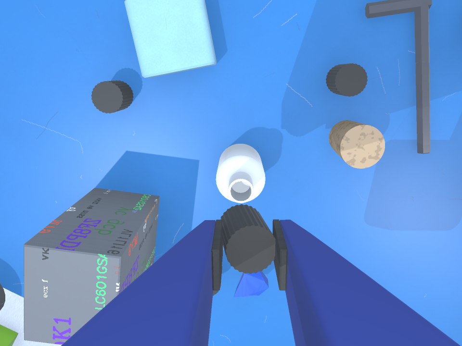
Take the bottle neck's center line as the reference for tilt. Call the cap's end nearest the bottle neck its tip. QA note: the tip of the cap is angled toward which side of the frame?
Left
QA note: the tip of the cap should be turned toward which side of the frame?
Right
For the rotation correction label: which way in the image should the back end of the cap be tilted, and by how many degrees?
Left, 9°
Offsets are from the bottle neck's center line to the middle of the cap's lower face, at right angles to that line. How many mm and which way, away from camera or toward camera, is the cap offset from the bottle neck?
1.7 mm away from the camera.
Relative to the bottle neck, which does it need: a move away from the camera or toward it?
toward
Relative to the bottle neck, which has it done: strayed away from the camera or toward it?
away
